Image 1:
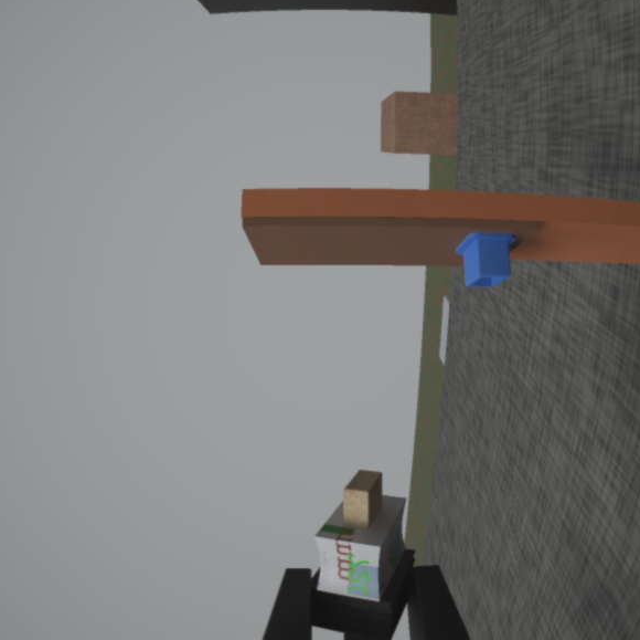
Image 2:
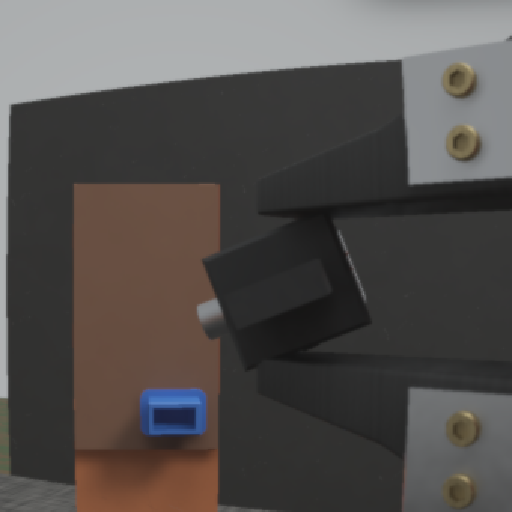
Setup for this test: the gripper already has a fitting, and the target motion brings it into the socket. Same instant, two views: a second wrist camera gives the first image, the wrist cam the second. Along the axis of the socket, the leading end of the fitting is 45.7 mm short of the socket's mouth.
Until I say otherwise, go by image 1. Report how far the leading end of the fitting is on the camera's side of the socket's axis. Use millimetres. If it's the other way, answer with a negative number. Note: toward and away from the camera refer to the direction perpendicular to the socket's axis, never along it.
30
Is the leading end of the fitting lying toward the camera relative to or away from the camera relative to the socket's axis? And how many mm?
Toward, 30 mm
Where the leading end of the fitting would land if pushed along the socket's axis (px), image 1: (362, 258)
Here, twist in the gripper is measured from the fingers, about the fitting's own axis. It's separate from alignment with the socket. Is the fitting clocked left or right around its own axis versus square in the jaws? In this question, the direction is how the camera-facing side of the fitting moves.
Left
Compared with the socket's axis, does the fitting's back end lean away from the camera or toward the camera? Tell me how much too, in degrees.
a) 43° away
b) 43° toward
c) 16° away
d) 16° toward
c
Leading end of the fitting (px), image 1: (363, 480)
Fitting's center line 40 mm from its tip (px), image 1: (363, 629)
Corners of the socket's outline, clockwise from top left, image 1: (470, 285), (482, 277), (504, 277), (491, 286)
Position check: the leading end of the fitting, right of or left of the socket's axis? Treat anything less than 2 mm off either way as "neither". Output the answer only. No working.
Left
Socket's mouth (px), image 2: (174, 419)
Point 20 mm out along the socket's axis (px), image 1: (490, 359)
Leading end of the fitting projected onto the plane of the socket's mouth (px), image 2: (265, 285)
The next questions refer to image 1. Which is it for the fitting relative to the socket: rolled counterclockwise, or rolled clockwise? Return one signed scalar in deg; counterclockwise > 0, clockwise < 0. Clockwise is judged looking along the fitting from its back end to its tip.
22
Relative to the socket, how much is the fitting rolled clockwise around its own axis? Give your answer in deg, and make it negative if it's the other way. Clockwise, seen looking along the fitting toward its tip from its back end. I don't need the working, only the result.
-22
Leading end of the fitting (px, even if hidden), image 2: (301, 284)
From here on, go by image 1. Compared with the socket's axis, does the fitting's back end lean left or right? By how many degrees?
Left, 1°
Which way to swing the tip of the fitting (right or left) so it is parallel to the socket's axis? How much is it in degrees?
Left, 1°
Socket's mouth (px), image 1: (487, 281)
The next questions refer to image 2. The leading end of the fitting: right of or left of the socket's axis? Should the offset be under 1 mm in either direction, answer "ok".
Right
